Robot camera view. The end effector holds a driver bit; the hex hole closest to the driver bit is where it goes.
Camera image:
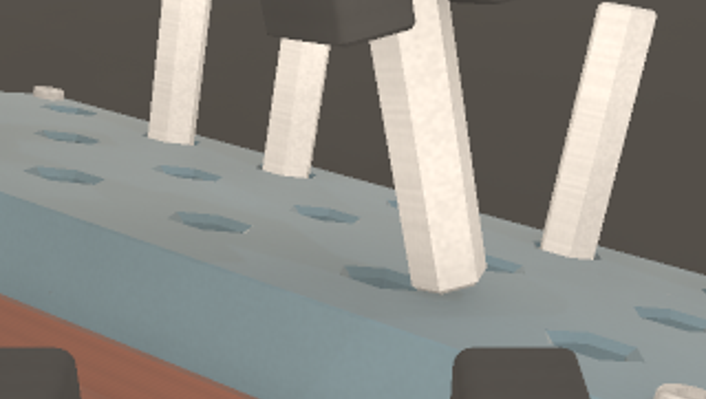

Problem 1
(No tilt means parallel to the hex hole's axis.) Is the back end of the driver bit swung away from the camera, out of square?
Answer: No
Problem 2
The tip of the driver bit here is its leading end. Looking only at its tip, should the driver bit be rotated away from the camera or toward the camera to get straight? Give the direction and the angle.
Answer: Toward the camera, 9°
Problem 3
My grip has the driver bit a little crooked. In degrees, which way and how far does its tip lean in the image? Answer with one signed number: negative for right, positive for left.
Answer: -20°
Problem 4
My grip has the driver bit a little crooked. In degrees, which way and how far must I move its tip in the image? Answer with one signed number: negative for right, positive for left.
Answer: 20°
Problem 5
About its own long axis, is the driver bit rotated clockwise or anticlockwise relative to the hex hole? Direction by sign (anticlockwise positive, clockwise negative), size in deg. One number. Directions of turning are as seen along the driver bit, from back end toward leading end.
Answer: -14
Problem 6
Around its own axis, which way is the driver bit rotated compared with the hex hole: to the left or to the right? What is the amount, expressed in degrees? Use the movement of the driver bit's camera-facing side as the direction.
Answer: 14 degrees left
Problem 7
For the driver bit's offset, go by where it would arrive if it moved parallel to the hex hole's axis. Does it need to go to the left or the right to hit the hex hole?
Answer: left
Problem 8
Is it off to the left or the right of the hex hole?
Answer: right
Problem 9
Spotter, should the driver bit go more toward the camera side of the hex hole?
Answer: No
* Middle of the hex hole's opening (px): (383, 278)
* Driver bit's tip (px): (450, 281)
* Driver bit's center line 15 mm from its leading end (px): (431, 163)
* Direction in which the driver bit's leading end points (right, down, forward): [0.20, 0.85, 0.48]
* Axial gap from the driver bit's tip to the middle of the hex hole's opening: 1.7 mm
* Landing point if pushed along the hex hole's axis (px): (447, 294)
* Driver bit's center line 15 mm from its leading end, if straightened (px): (475, 160)
